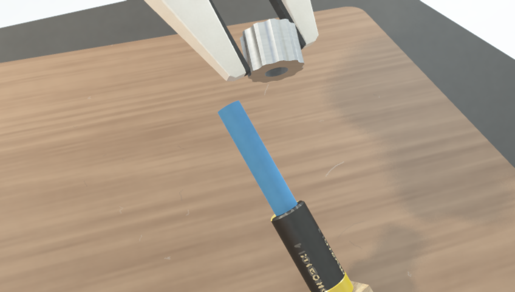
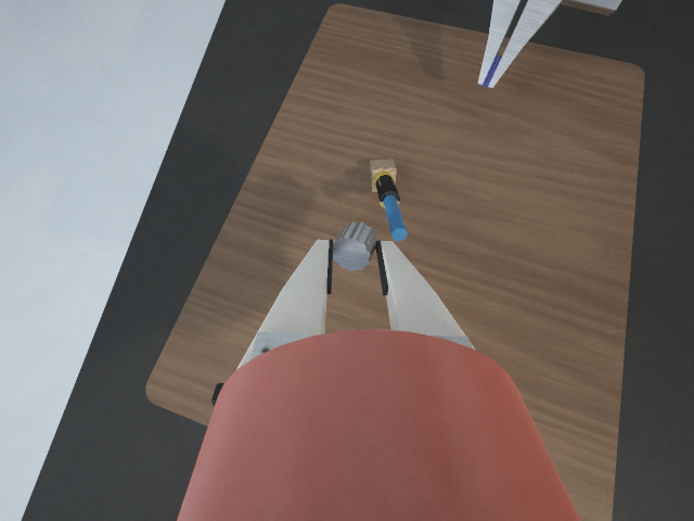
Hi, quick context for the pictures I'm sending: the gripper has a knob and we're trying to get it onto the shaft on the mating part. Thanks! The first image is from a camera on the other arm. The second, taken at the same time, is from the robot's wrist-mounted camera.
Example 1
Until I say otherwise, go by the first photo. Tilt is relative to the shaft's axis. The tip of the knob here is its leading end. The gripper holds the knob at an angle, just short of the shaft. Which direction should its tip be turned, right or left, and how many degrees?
Right, 17 degrees
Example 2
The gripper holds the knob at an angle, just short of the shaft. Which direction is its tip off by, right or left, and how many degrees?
Left, 17 degrees
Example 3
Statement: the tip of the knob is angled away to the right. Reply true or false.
false
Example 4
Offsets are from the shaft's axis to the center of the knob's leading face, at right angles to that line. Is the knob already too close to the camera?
No
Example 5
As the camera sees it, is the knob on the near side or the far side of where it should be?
the far side
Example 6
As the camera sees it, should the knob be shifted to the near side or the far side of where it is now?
the near side
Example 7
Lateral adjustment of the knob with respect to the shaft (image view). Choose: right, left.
Left
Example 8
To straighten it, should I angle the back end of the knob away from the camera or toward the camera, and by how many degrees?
Toward the camera, 9 degrees
